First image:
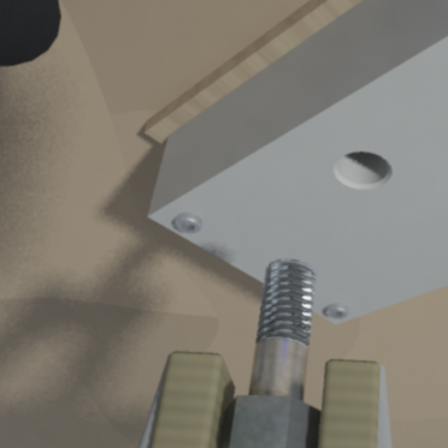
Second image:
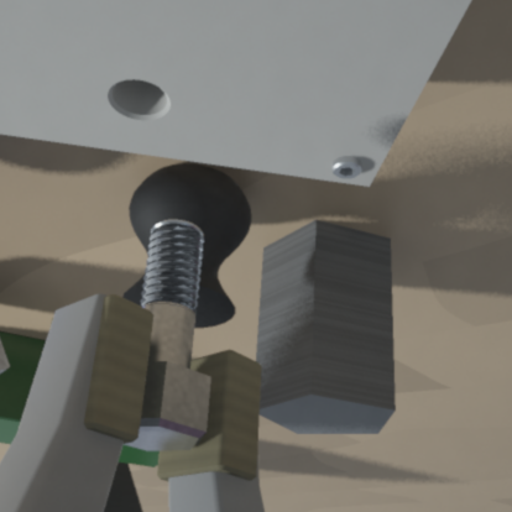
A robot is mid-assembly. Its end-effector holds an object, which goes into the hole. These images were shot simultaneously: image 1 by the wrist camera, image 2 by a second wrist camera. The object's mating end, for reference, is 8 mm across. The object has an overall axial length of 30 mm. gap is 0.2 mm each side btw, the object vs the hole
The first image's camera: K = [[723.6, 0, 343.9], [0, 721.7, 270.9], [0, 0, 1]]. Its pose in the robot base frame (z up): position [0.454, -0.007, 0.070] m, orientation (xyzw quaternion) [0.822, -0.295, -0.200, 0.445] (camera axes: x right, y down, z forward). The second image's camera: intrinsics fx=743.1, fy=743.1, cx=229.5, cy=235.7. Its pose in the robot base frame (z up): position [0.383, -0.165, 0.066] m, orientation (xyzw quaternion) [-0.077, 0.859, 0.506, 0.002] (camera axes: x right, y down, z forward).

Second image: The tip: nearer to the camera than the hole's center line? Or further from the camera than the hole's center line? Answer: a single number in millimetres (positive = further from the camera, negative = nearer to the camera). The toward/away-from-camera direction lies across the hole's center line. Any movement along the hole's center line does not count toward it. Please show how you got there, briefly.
The second image: tip at (177, 232), hole at (139, 100)
The first image: tip at (291, 271), hole at (362, 171)
Let g be the gap along the axis, d the offset away from the second image's camera, and s the offset to the right in the second image
s ≈ 8.7 mm
In the second image it looks 17.7 mm out along the axis: 0.78 g + 0.62 d - 0.03 s = 17.7
In the first image it looks 15.8 mm out along the axis: 0.77 g - 0.48 d + 0.42 s = 15.8
Solving: g = 19.0 mm, d = 5.1 mm
=> 5.1

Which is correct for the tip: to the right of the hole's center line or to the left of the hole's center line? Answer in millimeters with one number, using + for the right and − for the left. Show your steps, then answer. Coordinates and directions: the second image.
Tip at (177, 232), hole at (139, 100)
Gap along the axis ≈ 18.9 mm
Pushed straight in, it lands at (191, 129)
Its miss has a component of 56.0 px to the right
Scale that way ≈ 6.44 px/mm
Offset = 56.0 / 6.44 = 8.7 mm
=> 8.7

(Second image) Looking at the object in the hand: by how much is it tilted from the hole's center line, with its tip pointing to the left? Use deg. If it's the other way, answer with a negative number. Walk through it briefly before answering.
Tip at (177, 232)
30 mm back along its center line: (153, 435)
If it were straight, that would be at (150, 436)
The difference has a component of 2.5 px to the right
At about 7.86 px/mm, that's 2.5 / 7.86 = 0.3 mm
Its rear end leans asin(0.3 / 30) = 1° that way, so its tip points to the left
=> 1

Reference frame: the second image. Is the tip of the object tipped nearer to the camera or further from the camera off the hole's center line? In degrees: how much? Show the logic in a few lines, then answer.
Tip at (177, 232)
30 mm back along its center line: (153, 435)
If it were straight, that would be at (150, 436)
The difference has a component of 0.9 px nearer to the camera
At about 1.96 px/mm, that's 0.9 / 1.96 = 0.5 mm
Its rear end leans asin(0.5 / 30) = 1° that way, so its tip points further from the camera
=> 1 deg further
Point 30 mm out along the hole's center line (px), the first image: (351, 334)
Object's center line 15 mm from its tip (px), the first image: (280, 361)
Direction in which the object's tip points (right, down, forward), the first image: [0.06, -0.86, 0.51]
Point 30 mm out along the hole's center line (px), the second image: (107, 276)
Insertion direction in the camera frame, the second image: [0.08, -0.87, 0.49]
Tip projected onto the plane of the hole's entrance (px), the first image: (303, 174)

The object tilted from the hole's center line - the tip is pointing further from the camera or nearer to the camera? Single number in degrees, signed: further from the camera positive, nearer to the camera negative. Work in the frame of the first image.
-1
